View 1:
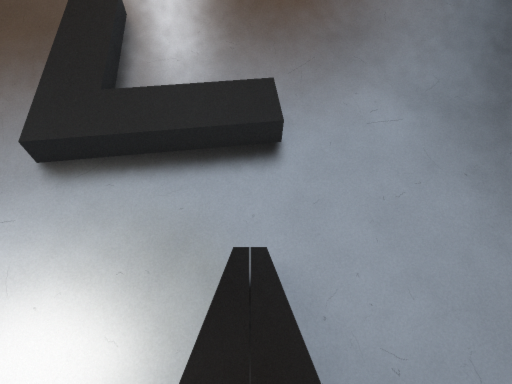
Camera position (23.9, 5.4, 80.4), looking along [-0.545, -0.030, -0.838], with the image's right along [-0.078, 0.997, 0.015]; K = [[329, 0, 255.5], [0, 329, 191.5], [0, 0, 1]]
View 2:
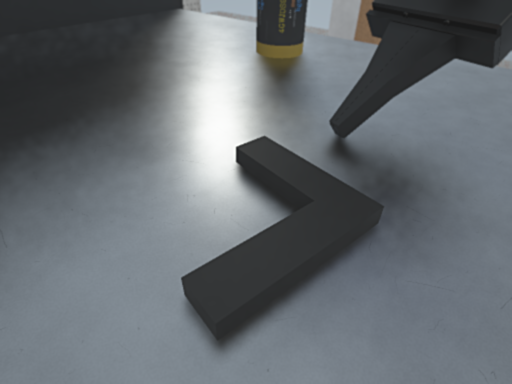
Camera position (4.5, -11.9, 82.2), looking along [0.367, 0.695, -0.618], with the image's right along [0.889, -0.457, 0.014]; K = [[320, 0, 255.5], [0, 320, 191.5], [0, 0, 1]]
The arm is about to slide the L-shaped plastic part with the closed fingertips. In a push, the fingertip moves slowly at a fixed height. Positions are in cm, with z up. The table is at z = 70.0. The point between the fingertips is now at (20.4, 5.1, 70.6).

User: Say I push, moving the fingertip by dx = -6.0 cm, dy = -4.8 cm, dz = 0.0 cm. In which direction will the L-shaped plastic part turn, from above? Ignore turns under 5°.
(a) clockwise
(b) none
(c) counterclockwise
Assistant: b

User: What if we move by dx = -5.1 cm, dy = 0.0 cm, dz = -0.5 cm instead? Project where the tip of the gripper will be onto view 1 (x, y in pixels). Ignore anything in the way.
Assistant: (261, 152)
